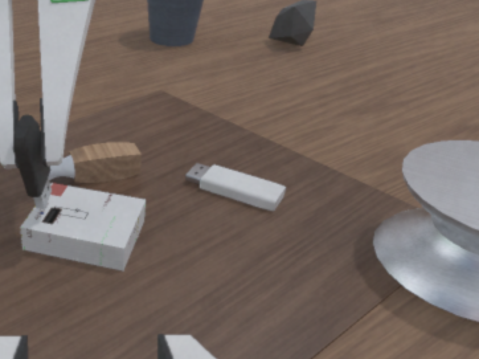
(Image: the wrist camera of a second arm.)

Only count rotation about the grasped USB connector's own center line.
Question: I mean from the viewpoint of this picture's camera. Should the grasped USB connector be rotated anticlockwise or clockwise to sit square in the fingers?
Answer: anticlockwise
